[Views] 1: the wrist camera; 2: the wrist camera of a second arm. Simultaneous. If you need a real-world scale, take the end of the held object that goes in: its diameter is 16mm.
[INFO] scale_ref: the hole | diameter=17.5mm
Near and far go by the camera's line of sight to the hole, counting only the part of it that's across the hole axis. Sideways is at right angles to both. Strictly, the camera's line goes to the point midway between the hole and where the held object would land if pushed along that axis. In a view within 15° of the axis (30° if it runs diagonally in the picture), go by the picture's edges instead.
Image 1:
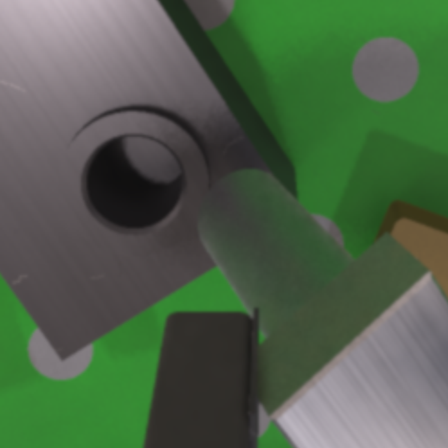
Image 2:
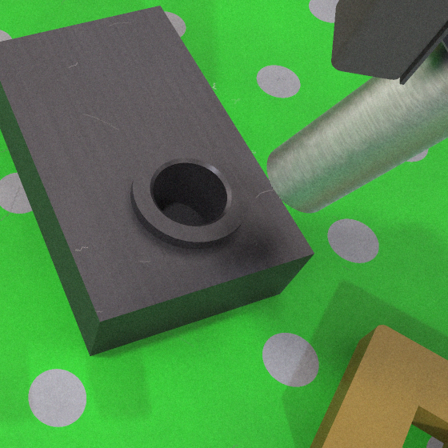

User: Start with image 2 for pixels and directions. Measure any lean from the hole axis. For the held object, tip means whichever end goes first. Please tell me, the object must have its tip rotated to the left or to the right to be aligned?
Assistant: To the right.

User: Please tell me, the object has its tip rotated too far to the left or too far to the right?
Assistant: Too far to the left.

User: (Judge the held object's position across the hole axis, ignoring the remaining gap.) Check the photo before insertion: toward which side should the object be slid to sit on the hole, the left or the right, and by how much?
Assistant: The left, 18.9 mm

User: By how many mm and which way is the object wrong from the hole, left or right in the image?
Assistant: 18.9 mm right
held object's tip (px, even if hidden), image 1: (241, 212)
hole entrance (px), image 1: (133, 184)
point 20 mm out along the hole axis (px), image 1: (116, 236)
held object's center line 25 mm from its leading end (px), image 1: (298, 283)
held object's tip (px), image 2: (294, 181)
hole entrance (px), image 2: (190, 191)
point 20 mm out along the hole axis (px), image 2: (213, 138)
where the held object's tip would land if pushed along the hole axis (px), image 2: (275, 209)
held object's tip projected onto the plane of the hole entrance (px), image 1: (242, 184)

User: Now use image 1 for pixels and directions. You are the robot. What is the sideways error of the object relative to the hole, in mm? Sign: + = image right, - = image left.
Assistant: +19.4 mm

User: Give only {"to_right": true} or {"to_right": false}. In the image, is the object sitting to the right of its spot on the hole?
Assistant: {"to_right": true}
